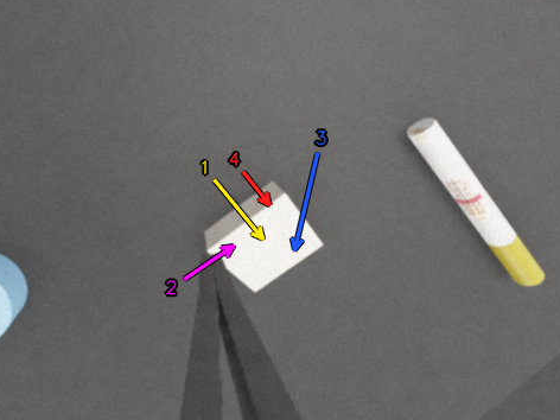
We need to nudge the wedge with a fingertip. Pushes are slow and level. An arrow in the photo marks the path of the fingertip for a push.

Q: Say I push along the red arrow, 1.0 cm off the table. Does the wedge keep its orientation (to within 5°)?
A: No.
